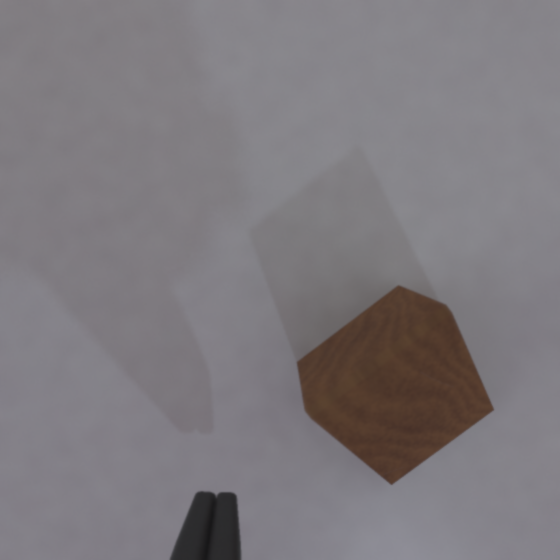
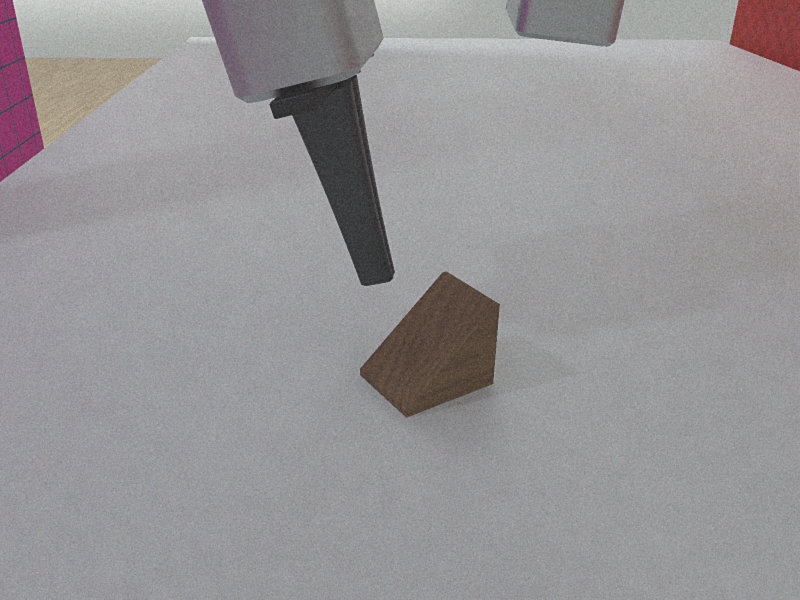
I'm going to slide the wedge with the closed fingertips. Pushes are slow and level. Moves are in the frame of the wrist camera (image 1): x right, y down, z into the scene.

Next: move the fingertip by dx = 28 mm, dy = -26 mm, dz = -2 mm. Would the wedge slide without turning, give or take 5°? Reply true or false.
false

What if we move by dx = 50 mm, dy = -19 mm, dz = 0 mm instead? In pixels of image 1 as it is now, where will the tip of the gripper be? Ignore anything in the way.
(436, 430)

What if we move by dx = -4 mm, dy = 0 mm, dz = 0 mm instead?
(198, 512)

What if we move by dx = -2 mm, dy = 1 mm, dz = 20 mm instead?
(219, 482)
